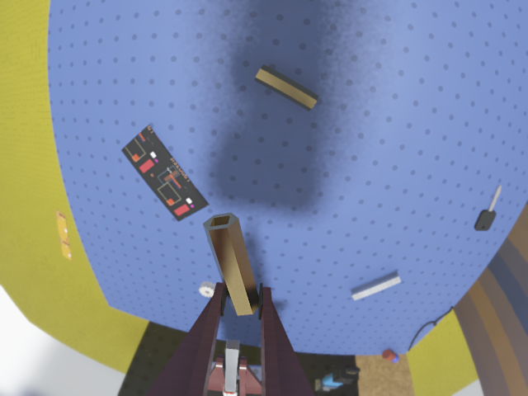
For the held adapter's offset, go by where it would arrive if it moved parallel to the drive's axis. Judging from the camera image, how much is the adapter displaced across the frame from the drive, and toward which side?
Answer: 4.7 mm toward the right
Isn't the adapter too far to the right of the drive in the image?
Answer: Yes
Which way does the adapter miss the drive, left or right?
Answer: right
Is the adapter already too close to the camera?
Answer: No
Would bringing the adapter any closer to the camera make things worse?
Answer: No
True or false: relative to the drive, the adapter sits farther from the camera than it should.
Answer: True
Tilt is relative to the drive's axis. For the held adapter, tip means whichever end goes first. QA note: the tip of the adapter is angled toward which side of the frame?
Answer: Right
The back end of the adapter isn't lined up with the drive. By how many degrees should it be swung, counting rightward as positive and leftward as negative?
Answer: +16°
